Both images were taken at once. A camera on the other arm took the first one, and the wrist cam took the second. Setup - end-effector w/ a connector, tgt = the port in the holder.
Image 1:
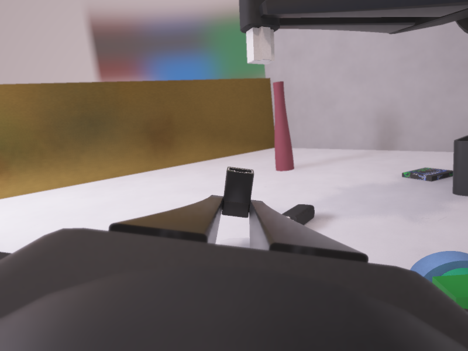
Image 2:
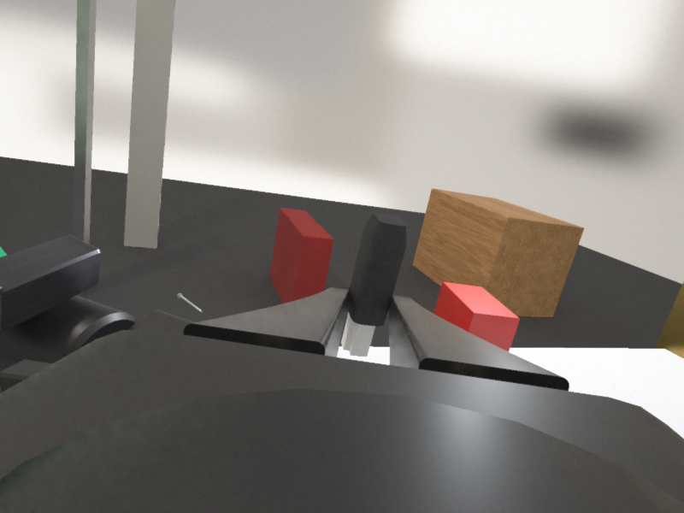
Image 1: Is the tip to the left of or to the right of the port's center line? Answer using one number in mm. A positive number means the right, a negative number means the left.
3.5
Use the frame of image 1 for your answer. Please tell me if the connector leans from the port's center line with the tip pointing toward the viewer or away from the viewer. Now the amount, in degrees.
toward, 2°
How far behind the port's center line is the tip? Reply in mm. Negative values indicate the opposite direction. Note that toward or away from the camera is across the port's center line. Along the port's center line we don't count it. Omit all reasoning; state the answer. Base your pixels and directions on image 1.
-2.3
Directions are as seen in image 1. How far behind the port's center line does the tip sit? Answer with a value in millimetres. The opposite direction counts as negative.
-2.3
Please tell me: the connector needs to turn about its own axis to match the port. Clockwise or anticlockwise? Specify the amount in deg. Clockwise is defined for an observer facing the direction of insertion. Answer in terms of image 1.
clockwise, 26°
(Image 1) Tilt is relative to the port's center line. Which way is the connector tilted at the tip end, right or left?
Right
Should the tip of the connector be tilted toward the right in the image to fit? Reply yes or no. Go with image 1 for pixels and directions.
no
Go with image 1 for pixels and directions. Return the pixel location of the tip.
[261, 62]
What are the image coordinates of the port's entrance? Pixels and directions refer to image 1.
[240, 170]
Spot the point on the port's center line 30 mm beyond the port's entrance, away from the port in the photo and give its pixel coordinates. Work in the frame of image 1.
[247, 113]
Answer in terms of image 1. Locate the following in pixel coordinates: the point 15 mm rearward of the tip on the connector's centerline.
[259, 30]
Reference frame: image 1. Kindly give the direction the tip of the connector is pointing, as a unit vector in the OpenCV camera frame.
[0.05, 0.99, 0.15]
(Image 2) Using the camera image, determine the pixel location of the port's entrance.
[347, 438]
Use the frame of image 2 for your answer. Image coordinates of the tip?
[355, 347]
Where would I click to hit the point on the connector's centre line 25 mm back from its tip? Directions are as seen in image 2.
[370, 290]
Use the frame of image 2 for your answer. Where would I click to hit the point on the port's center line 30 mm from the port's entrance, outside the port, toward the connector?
[355, 390]
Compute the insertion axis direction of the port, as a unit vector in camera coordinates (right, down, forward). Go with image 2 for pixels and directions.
[-0.11, 0.87, 0.48]
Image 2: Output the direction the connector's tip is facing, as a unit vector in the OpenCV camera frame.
[-0.21, 0.92, 0.34]
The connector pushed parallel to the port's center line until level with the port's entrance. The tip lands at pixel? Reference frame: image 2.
[339, 442]
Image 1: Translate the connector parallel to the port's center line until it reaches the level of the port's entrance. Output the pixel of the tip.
[246, 171]
